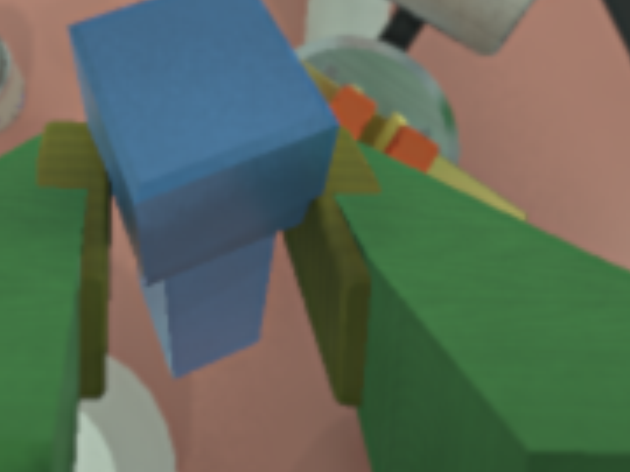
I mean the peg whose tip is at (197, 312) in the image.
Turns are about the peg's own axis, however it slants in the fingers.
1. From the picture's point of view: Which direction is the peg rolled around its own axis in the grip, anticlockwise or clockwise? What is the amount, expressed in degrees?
Anticlockwise, 21°
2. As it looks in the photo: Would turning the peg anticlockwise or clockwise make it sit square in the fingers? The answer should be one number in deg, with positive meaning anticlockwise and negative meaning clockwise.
-21
